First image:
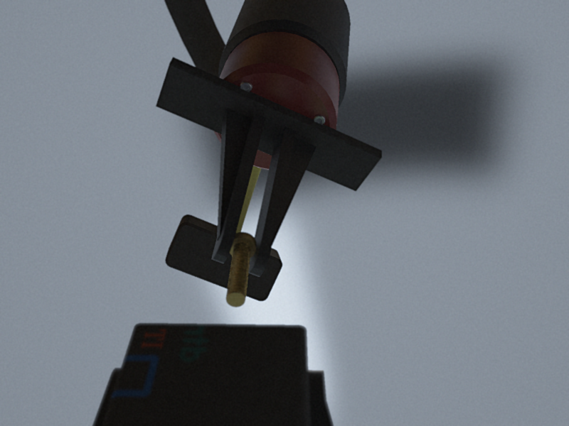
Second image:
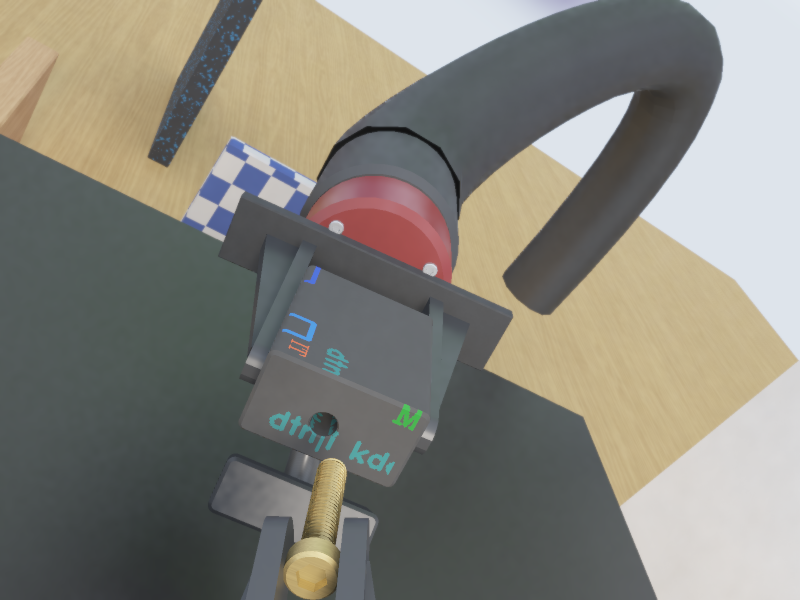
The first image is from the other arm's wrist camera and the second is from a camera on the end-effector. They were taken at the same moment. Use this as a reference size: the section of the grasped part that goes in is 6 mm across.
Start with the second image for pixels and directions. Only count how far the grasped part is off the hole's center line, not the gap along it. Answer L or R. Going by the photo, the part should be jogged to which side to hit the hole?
L
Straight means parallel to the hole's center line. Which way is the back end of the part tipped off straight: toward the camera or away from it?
The back end is tipped toward the camera.
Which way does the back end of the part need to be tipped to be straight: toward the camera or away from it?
The back end needs to be tipped away from the camera.
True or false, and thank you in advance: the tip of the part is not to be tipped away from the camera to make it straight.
True
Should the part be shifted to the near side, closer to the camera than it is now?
No
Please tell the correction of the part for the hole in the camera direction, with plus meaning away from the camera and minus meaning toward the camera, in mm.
+8.3 mm
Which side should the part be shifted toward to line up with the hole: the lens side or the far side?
the far side
